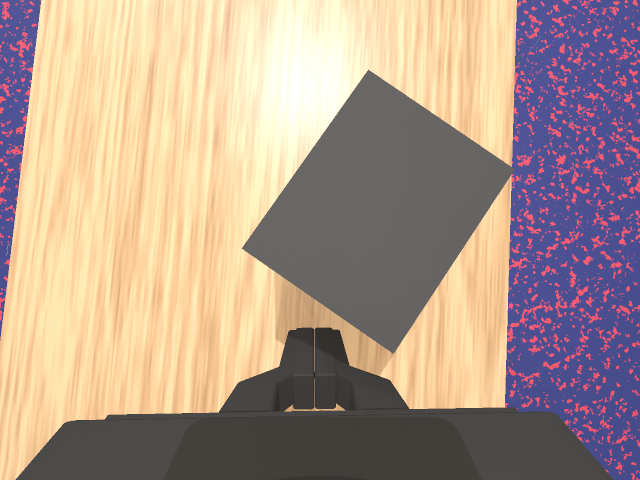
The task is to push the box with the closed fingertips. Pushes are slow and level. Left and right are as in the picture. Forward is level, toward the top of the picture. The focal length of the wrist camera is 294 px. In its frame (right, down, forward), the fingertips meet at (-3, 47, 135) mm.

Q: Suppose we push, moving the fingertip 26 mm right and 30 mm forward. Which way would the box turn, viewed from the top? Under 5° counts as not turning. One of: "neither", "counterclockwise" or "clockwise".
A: counterclockwise

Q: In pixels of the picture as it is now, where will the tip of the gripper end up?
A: (369, 276)
